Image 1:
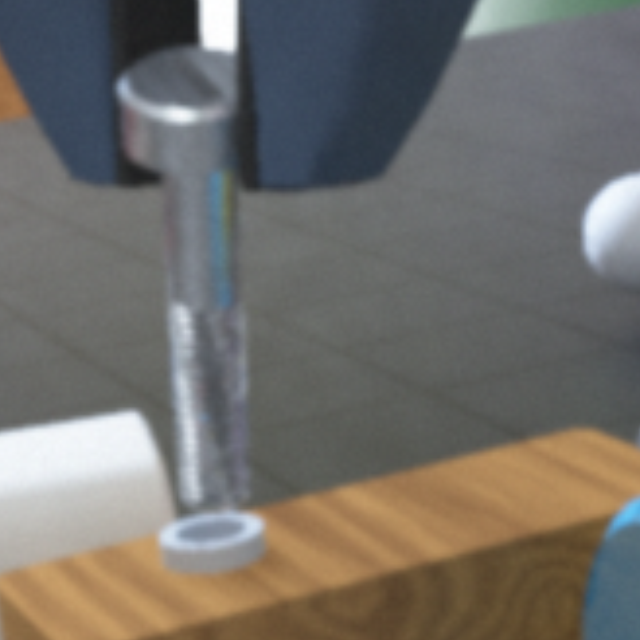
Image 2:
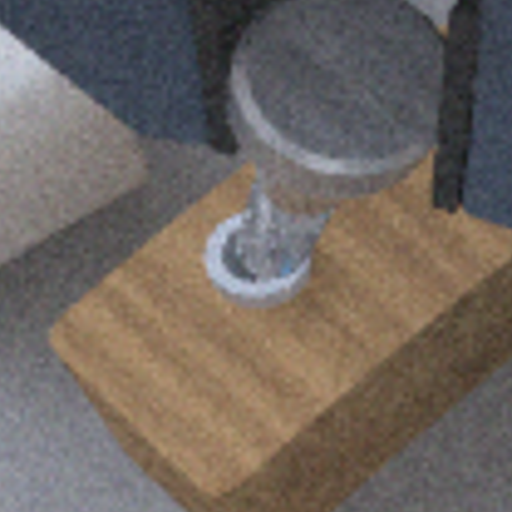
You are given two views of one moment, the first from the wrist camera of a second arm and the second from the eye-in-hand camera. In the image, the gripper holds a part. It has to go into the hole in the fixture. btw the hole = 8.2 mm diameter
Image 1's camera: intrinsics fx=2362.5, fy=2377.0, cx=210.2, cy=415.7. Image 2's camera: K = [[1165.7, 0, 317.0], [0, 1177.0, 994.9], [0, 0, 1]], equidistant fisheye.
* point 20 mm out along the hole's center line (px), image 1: (187, 360)
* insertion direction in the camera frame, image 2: [0.07, -0.10, 0.99]
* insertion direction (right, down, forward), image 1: [0.13, 0.96, 0.27]
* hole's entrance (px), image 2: (257, 251)
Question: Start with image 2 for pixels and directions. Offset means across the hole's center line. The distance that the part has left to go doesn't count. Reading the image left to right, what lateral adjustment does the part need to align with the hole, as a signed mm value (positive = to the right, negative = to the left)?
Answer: -1.7 mm
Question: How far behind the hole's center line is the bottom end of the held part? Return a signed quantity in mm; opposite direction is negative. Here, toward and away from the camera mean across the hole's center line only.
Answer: -2.9
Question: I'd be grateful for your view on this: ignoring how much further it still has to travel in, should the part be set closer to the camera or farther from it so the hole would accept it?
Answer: farther
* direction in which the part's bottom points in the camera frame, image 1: [0.04, 0.82, 0.58]
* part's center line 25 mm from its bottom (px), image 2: (300, 180)
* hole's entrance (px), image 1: (210, 530)
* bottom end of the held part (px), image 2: (272, 245)
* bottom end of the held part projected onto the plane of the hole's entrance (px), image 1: (221, 538)
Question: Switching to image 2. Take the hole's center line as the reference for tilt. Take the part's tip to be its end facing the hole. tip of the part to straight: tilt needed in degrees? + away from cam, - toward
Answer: -19°
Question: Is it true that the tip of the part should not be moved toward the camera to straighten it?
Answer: No
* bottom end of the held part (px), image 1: (215, 492)
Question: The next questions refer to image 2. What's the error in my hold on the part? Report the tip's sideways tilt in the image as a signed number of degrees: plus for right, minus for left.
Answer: -8°
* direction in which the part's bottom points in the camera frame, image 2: [-0.13, -0.38, 0.92]
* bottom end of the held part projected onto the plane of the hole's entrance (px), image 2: (277, 269)
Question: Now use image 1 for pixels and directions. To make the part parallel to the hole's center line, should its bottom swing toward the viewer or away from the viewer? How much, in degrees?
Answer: 20° toward
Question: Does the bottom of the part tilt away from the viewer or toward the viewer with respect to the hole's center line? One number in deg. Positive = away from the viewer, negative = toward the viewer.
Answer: 20
